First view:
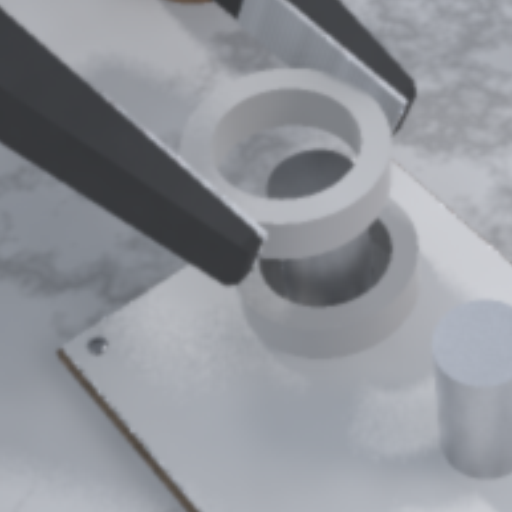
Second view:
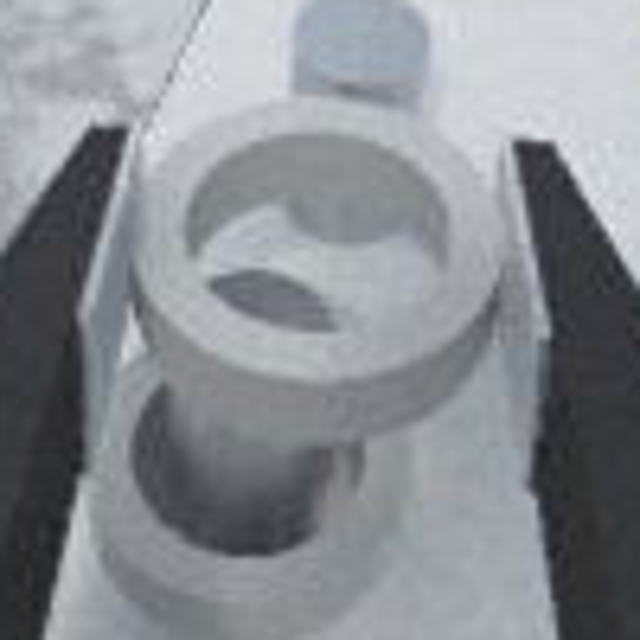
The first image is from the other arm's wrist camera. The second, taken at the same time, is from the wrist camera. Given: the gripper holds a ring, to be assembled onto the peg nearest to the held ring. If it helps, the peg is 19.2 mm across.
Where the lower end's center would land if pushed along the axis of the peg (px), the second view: (311, 339)

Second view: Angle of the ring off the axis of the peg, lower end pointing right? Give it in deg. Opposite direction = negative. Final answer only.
2

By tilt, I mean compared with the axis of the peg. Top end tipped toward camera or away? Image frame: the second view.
away

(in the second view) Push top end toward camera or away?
toward
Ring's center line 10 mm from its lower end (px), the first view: (286, 145)
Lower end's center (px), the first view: (289, 179)
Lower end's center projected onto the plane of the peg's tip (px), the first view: (294, 206)
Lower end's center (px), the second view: (315, 293)
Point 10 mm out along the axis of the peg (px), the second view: (256, 282)
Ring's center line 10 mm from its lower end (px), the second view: (317, 231)
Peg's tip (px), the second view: (253, 338)
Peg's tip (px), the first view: (314, 184)
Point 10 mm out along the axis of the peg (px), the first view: (309, 152)
